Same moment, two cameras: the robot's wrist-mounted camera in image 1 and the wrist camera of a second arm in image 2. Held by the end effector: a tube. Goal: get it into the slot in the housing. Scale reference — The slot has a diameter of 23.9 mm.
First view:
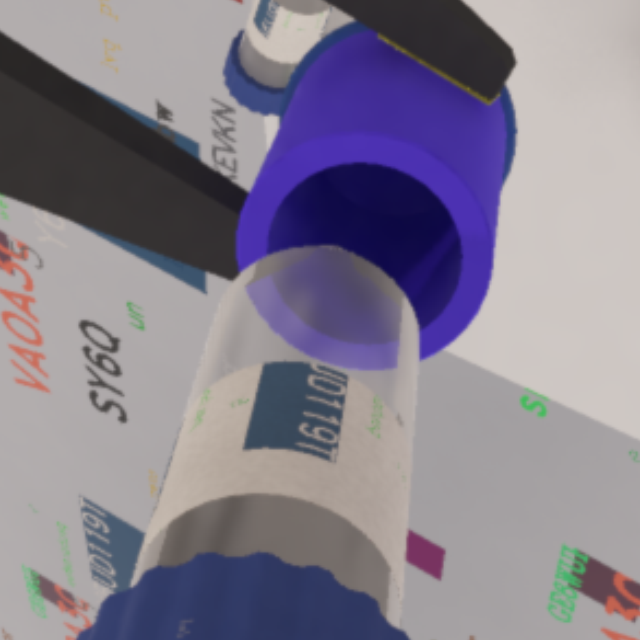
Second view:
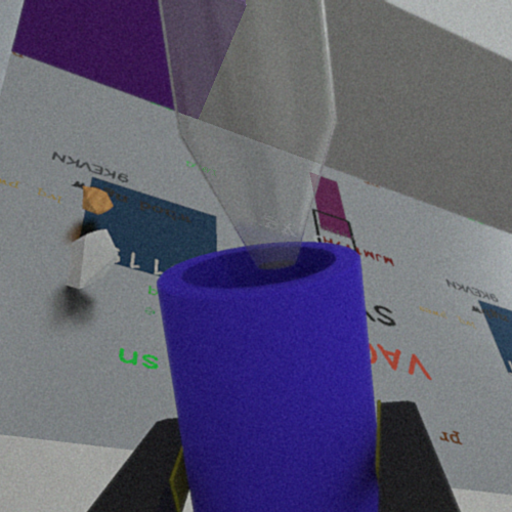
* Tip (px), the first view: x=330, y=267
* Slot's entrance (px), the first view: x=364, y=255
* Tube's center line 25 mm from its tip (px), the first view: x=313, y=359
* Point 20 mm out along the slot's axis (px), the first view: x=345, y=325
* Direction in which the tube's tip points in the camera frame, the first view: [0.01, -0.45, 0.89]
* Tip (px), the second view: x=276, y=264
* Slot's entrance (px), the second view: x=260, y=265
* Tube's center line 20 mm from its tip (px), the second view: x=259, y=132
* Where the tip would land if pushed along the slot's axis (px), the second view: x=277, y=269
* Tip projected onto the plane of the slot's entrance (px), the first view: x=331, y=265
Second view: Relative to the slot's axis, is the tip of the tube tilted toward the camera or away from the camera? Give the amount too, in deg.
3° toward
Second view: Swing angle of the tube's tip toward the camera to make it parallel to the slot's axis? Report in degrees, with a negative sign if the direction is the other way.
-3
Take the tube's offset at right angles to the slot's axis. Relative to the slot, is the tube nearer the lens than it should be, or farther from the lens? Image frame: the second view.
Nearer
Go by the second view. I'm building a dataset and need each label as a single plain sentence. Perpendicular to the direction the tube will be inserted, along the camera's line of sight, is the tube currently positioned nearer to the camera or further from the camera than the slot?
It is positioned nearer to the camera.
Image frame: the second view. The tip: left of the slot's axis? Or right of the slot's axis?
Right
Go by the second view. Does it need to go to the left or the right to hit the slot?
left
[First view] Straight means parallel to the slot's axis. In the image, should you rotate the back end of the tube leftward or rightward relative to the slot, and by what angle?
Leftward, 3°
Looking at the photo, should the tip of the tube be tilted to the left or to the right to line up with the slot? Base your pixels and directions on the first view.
To the right.
